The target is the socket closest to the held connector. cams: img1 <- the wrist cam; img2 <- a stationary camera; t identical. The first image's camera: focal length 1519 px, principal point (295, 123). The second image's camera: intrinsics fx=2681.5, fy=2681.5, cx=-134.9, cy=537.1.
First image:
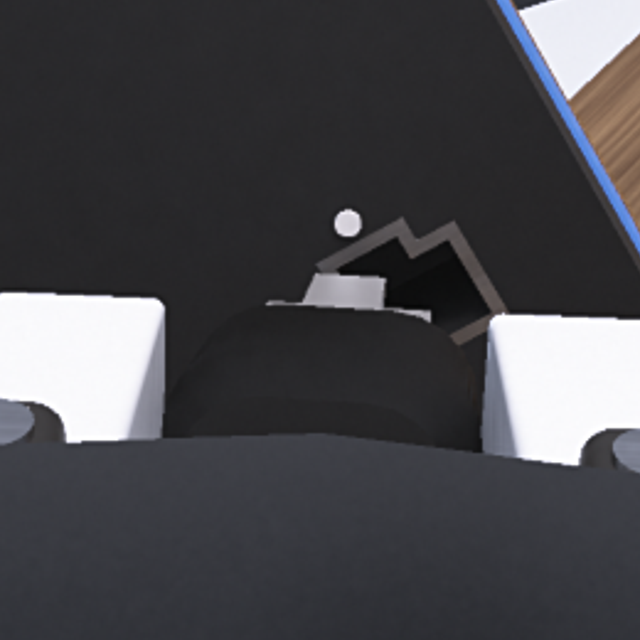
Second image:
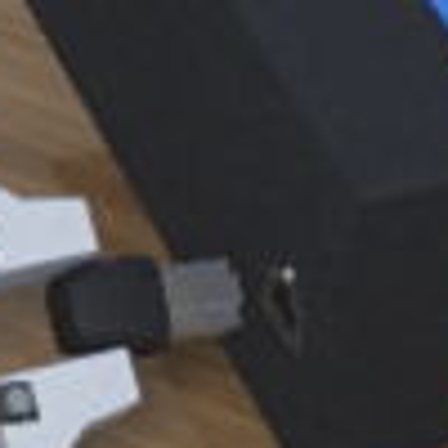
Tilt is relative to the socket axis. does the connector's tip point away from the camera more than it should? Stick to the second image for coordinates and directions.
yes
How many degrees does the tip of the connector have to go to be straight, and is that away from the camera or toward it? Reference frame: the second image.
11°, toward the camera
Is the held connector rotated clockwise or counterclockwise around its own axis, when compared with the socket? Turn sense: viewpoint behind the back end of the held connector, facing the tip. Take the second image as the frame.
clockwise
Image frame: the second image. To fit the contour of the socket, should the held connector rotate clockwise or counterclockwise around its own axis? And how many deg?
counterclockwise, 32°
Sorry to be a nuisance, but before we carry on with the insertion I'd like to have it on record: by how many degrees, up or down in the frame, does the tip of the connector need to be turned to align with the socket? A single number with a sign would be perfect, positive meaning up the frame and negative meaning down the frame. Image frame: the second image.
+6°
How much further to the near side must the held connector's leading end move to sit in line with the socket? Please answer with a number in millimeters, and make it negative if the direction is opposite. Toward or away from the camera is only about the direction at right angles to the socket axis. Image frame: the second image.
0
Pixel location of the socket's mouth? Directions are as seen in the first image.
(402, 311)
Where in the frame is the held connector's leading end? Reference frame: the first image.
(347, 350)
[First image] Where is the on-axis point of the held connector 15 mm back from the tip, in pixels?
(333, 404)
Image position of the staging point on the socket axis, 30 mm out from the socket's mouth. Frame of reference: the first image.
(418, 513)
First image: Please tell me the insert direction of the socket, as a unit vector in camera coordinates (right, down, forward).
[0.04, -0.28, 0.96]
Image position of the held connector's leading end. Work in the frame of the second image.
(225, 296)
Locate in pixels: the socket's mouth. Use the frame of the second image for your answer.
(284, 309)
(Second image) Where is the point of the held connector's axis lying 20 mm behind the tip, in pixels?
(125, 307)
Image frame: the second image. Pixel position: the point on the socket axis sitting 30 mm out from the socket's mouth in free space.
(125, 346)
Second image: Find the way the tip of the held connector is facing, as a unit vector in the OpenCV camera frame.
[0.91, -0.13, 0.39]
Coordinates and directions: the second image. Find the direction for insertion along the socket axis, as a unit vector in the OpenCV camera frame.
[0.95, -0.23, 0.20]
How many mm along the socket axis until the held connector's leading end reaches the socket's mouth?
10 mm
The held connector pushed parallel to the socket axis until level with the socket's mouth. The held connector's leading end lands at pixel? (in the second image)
(279, 284)
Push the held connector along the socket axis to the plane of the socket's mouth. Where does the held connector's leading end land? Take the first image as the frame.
(347, 295)
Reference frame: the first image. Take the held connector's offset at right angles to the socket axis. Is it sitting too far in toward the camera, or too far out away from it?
Too far in toward the camera
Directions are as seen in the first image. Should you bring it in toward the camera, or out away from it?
Out away from it
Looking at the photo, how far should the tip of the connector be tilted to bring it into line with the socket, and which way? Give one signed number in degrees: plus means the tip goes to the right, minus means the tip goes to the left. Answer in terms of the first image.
-3°
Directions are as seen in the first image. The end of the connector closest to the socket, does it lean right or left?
It leans right.
